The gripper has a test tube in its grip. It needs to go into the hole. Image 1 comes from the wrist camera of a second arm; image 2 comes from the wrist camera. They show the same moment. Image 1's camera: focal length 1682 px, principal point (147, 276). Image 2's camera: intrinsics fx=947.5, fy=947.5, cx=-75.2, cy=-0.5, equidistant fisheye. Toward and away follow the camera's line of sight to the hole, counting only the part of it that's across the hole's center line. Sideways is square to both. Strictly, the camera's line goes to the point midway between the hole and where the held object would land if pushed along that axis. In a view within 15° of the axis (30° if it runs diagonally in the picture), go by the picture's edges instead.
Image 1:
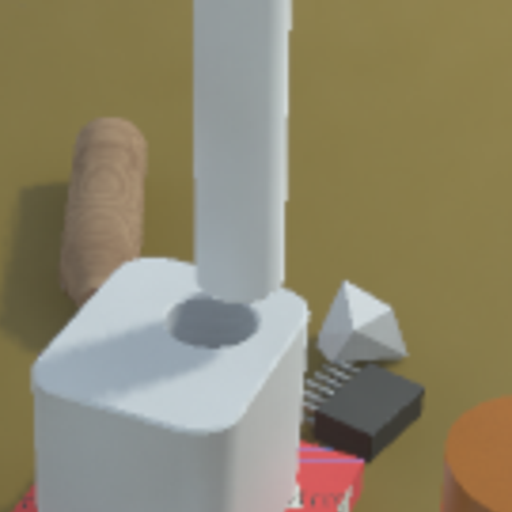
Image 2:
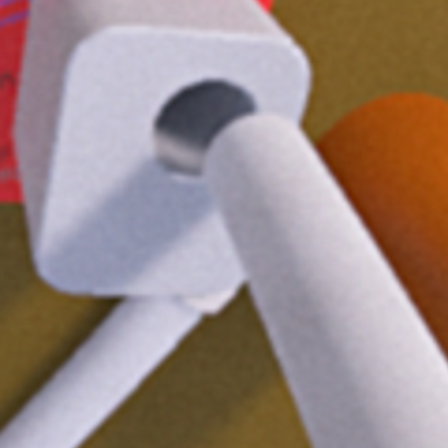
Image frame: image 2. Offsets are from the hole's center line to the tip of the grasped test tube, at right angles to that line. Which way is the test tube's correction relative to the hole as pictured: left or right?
Left
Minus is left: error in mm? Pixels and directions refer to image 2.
4 mm
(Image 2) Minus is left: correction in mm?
-4 mm
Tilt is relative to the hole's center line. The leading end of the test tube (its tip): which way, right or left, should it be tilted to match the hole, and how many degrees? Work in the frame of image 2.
Left, 2°
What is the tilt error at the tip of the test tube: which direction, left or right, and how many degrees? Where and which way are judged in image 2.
Right, 2°
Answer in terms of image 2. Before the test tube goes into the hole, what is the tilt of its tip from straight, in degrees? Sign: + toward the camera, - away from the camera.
-2°
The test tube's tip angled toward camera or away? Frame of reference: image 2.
away
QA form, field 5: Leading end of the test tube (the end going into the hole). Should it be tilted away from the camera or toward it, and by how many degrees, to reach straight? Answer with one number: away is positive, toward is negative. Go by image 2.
-2°
